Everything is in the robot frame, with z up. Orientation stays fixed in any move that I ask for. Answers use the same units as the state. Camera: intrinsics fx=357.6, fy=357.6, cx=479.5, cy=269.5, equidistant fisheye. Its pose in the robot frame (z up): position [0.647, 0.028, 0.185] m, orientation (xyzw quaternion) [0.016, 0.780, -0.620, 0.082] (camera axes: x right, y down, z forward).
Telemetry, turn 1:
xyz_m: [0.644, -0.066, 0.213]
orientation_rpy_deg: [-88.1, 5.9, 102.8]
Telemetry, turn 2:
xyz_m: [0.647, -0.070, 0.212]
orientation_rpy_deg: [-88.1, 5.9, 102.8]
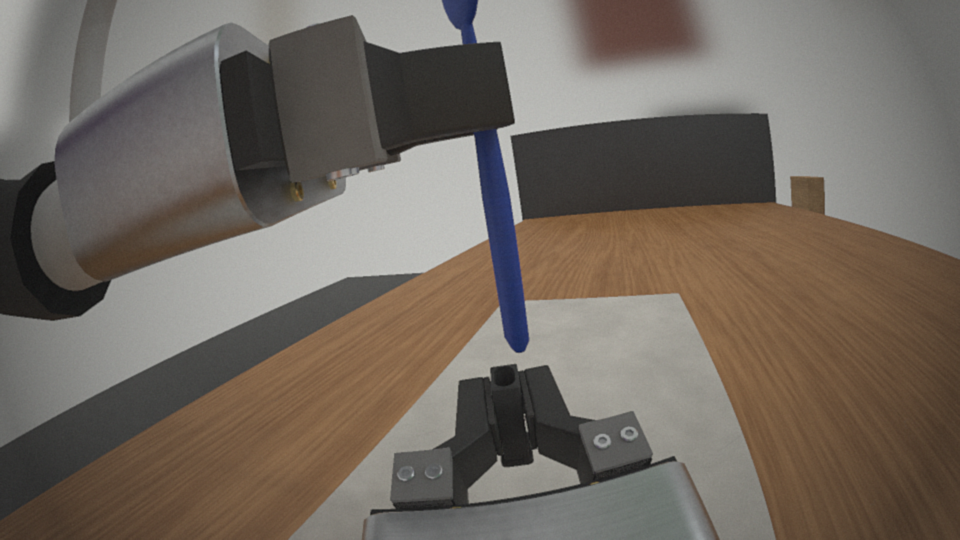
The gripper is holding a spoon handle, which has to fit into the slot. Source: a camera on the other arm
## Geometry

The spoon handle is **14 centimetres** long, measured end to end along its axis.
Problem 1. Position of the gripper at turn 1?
[0.644, -0.066, 0.213]
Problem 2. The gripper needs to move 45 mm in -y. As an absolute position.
[0.647, -0.115, 0.212]
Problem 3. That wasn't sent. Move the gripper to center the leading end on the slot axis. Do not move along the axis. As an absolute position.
[0.653, -0.069, 0.212]
